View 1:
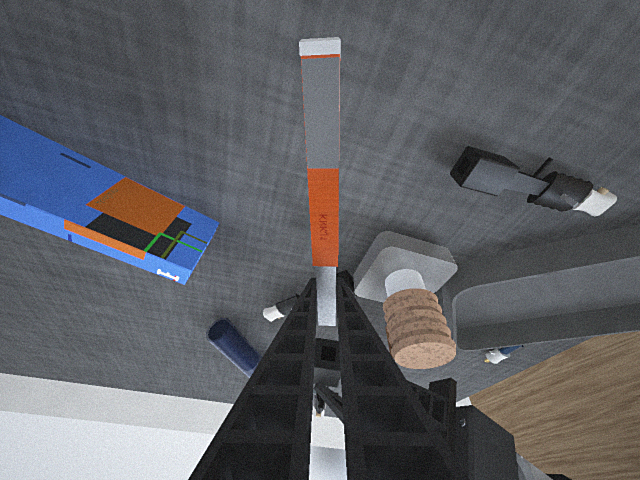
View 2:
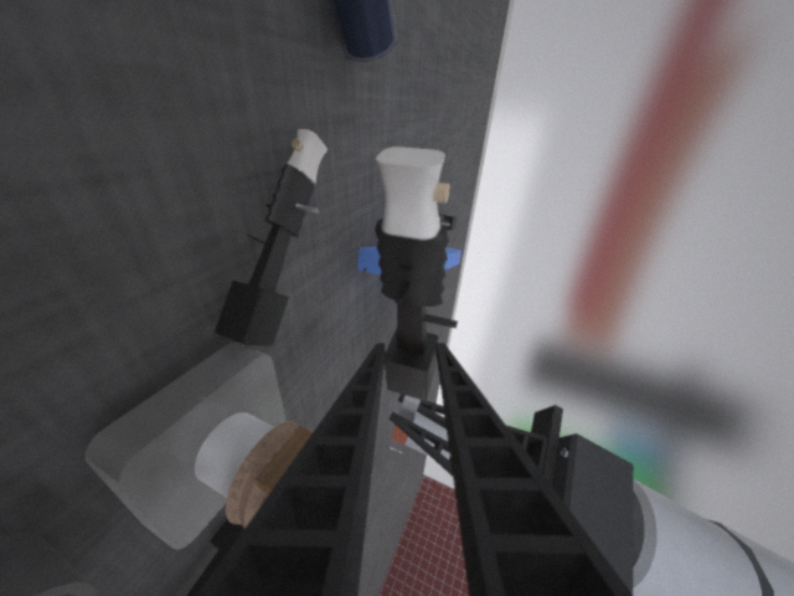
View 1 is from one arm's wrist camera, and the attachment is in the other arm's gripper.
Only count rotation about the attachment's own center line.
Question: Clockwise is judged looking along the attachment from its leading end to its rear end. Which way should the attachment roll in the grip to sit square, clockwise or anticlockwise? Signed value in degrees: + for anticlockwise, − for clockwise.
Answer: -18

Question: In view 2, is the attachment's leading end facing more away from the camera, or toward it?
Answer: Away

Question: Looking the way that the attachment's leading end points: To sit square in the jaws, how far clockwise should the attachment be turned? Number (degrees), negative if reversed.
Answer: -18

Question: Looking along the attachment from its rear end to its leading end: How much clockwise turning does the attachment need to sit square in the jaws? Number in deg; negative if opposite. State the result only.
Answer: -18

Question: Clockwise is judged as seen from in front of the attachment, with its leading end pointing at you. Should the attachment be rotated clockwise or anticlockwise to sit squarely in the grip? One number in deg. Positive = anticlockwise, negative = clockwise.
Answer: -18

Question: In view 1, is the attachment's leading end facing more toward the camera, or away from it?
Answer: Toward
